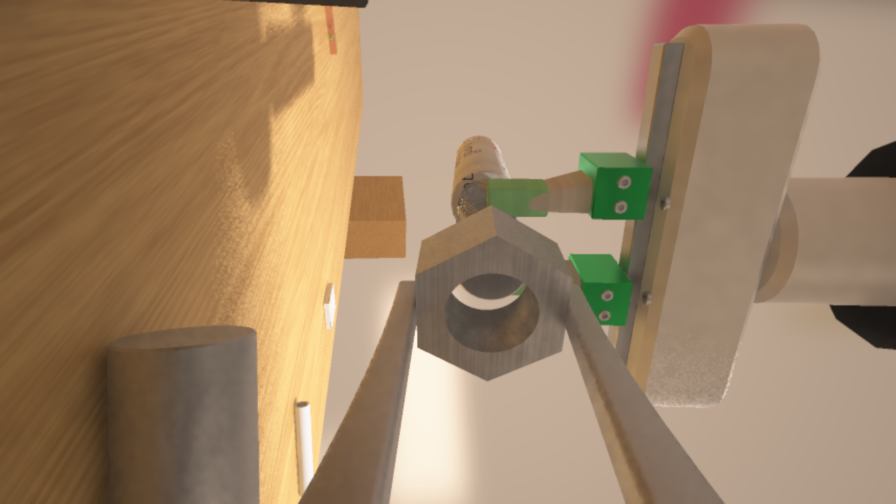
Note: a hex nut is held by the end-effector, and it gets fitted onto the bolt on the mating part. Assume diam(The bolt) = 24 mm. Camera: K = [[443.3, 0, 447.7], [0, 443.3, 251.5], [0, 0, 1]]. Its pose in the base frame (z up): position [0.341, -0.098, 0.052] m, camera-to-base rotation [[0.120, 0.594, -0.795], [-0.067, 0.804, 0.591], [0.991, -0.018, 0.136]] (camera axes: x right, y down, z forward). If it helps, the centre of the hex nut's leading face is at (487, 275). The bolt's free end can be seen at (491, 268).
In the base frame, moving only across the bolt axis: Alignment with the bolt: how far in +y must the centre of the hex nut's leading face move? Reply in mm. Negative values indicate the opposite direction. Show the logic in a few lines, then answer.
Move right ≈ 1.5 mm, along [0.12, -0.20, 0.97]
Move away from the camera ≈ 0.3 mm, along [0.26, 0.95, 0.17]
y: 1.5 × -0.2 + 0.3 × 0.95 = 0.0 mm
=> 0.0

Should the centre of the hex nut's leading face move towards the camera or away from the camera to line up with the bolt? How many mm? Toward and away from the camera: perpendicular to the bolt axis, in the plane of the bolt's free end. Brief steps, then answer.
Leading end at (487, 275), bolt at (491, 268)
Gap along the axis ≈ 5.2 mm
Pushed straight on, it lands at (486, 267)
Its miss has a component of 0.9 px towards the camera
Scale that way ≈ 2.96 px/mm
Offset = 0.9 / 2.96 = 0.3 mm
=> 0.3 mm away

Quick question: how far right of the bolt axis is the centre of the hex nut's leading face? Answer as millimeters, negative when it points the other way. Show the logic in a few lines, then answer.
Leading end at (487, 275), bolt at (491, 268)
Gap along the axis ≈ 5.2 mm
Pushed straight on, it lands at (486, 267)
Its miss has a component of 5.0 px left
Scale that way ≈ 3.27 px/mm
Offset = 5.0 / 3.27 = 1.5 mm
=> -1.5

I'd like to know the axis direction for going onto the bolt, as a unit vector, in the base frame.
[-0.96, 0.23, 0.17]

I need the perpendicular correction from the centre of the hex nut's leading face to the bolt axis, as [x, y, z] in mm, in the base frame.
[0.3, 0.0, 1.5]
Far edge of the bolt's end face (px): (495, 299)
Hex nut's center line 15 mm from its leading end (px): (490, 303)
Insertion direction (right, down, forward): [0.04, -0.39, 0.92]
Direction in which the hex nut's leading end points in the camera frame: [0.03, -0.45, 0.89]
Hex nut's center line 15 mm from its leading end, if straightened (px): (489, 300)
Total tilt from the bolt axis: 4°
